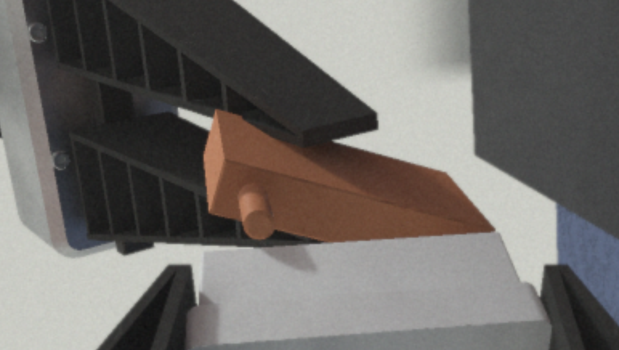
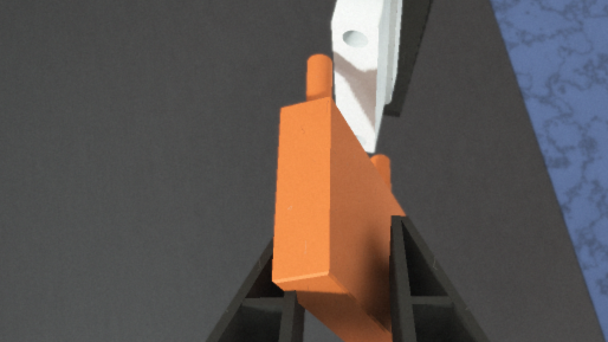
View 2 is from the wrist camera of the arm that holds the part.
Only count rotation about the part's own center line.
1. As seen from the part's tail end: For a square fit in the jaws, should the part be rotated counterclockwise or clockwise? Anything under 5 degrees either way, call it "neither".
clockwise
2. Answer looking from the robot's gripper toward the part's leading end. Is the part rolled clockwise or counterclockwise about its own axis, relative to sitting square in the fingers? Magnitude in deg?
21 degrees counterclockwise
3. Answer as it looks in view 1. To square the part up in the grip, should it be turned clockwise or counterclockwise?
counterclockwise
